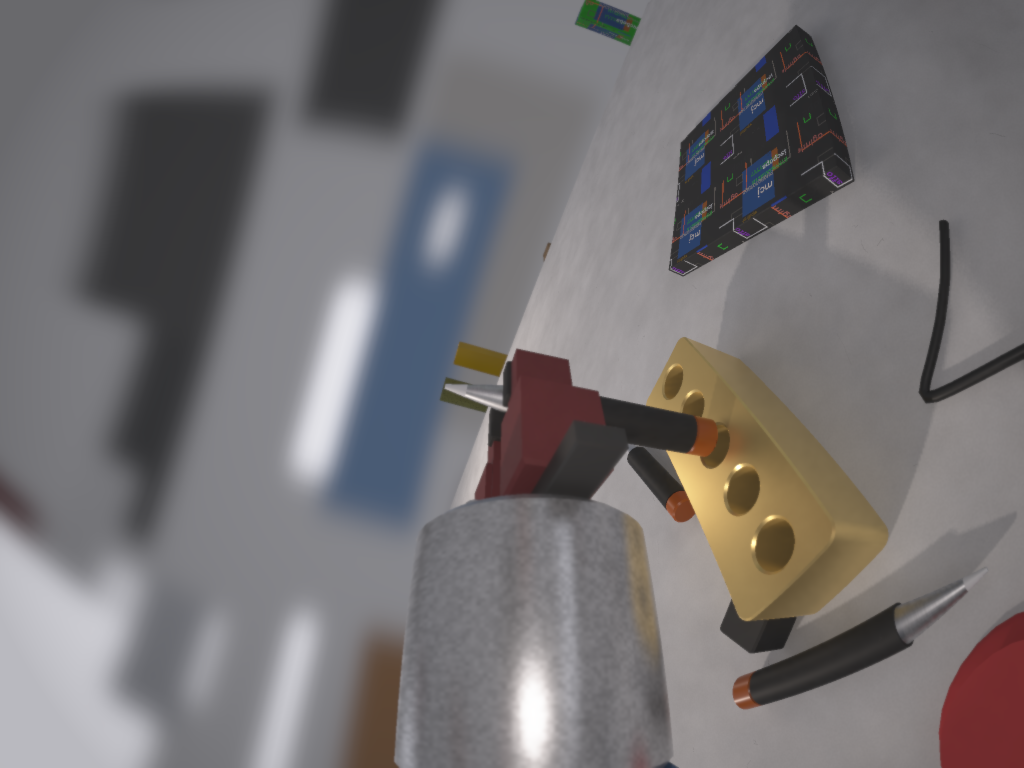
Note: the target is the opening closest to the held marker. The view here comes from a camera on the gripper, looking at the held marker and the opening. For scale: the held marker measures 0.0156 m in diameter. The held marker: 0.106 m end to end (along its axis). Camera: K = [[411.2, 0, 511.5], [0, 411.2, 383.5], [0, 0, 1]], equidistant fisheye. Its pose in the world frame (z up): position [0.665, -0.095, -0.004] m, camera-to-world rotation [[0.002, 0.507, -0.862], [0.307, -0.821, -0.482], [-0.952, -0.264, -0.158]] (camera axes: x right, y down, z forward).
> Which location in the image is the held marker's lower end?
(708, 438)

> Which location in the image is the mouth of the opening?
(714, 445)

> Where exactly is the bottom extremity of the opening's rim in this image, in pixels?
(708, 466)

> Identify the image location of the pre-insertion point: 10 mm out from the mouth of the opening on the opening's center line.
(695, 440)

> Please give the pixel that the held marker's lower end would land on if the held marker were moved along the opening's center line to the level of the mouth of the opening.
(712, 439)

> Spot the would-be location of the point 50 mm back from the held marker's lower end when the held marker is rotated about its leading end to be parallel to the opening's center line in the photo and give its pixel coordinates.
(602, 408)

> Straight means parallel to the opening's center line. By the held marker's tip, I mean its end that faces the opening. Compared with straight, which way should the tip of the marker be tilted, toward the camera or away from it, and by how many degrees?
Away from the camera, 5°

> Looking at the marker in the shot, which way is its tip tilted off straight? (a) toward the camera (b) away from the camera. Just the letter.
a

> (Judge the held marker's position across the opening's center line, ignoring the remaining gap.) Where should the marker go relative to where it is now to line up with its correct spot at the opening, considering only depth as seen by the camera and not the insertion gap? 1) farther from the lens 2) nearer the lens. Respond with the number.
2

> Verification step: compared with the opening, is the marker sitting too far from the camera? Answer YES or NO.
YES

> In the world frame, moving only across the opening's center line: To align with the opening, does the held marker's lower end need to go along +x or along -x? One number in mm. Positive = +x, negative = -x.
3.1

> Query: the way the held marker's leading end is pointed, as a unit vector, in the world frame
[0.05, 0.10, -0.99]

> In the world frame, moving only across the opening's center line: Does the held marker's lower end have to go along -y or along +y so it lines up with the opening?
-y

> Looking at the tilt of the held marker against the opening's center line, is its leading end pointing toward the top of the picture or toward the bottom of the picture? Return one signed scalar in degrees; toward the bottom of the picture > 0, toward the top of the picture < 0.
-4

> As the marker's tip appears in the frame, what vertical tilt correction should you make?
Tip tilted down

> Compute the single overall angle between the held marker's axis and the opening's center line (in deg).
7°
